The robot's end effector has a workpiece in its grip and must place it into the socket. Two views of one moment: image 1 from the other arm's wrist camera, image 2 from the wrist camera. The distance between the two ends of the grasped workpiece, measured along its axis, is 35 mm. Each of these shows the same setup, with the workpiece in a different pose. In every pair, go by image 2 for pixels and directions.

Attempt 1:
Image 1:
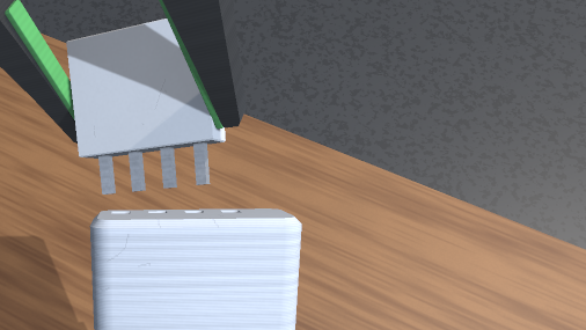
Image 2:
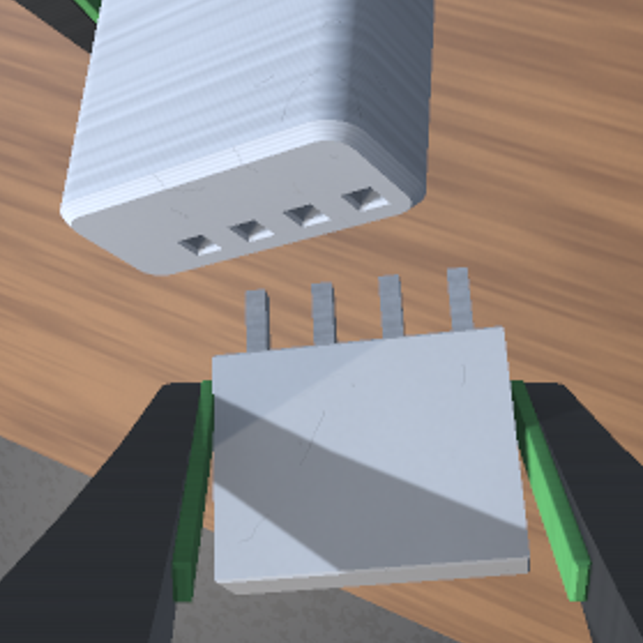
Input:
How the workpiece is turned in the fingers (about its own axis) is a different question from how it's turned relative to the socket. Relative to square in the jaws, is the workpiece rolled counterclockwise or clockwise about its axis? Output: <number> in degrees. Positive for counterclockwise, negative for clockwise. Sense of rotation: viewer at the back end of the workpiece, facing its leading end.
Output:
10

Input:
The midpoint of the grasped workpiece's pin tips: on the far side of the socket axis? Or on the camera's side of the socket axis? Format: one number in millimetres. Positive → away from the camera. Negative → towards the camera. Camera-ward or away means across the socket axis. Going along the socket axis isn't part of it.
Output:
5.5

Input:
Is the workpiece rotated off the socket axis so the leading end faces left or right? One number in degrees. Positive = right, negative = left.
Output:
-7

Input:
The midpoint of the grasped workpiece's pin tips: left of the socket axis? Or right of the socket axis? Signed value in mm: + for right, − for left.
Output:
9.7

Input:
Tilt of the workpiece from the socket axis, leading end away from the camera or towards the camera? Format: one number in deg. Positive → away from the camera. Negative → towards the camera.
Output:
-2

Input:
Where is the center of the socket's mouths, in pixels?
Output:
[278, 223]

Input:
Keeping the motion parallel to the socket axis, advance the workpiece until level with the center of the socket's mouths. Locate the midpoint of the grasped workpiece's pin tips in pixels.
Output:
[358, 253]

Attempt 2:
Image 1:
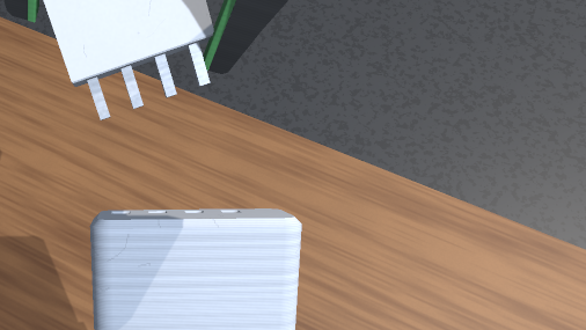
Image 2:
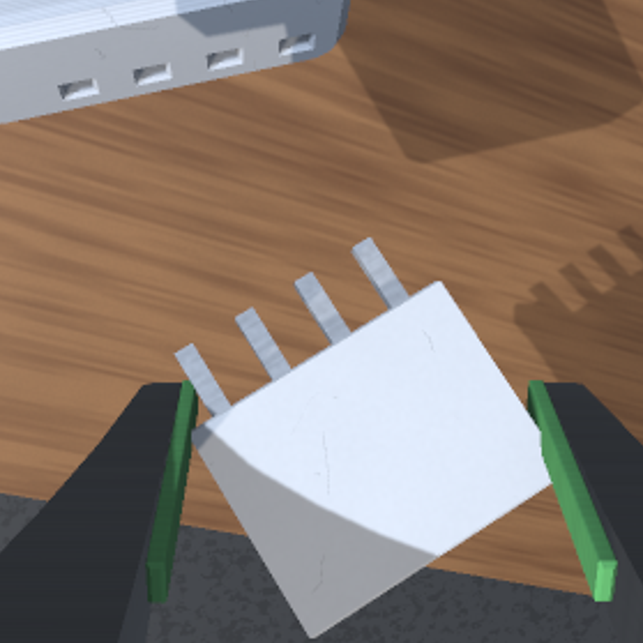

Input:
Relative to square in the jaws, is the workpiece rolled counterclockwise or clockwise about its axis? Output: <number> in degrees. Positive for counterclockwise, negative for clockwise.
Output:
-1

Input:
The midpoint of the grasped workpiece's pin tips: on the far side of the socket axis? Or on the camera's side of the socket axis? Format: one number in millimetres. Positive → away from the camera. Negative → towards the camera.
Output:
14.9

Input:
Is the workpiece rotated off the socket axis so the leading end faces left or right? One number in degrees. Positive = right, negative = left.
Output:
-18

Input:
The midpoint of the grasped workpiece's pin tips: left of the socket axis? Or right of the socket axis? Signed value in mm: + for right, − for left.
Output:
2.9

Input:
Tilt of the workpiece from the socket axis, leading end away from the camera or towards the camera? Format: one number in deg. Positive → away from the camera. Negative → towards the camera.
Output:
-1

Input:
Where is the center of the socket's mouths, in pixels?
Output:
[189, 66]

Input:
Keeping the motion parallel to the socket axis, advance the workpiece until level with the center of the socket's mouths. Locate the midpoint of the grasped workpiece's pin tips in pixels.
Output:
[227, 112]

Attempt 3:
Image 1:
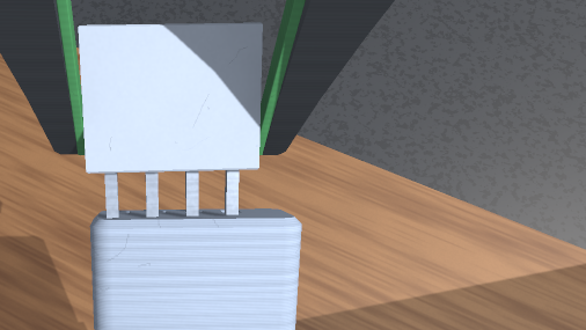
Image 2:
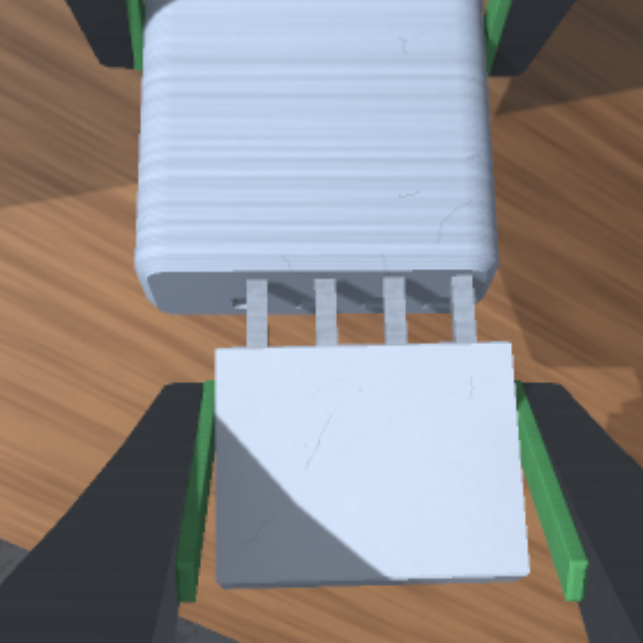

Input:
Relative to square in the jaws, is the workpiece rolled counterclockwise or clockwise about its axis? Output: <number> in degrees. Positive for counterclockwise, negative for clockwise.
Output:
0

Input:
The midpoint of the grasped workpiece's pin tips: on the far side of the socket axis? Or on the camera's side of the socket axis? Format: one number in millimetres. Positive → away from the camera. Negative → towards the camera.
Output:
-9.3

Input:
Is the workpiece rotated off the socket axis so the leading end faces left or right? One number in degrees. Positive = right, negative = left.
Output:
-1

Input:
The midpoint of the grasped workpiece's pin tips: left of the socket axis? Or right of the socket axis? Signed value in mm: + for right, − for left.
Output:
1.8

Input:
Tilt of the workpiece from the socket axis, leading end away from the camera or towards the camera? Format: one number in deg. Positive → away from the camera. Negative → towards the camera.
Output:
0

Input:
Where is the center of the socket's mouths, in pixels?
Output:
[344, 303]

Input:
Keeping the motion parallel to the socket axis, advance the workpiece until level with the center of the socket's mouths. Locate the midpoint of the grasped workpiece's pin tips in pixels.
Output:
[358, 278]

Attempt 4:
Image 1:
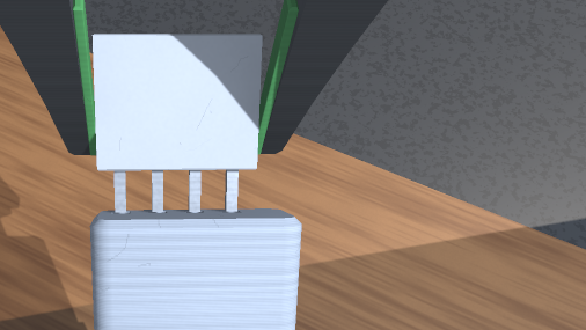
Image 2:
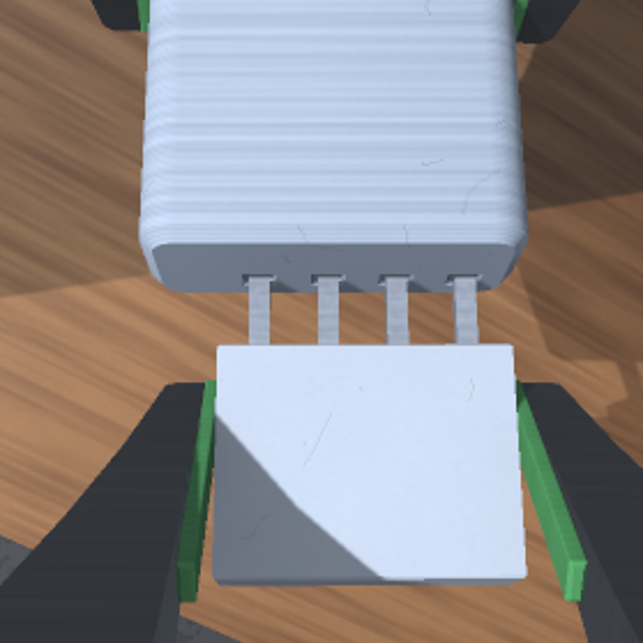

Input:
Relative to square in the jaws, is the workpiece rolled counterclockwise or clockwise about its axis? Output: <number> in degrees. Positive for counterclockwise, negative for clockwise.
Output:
0

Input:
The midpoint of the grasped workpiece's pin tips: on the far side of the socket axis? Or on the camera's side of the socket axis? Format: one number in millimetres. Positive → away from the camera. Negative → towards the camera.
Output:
0.0

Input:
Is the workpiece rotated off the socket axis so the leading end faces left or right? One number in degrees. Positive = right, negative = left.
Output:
0

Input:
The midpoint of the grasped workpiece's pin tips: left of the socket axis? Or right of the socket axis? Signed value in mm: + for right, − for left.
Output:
0.0

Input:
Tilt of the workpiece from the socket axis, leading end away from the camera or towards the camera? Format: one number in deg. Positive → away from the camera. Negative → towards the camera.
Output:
0

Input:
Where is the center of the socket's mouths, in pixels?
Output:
[361, 280]

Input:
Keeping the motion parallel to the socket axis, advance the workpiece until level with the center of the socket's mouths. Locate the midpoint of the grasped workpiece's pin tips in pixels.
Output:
[361, 280]
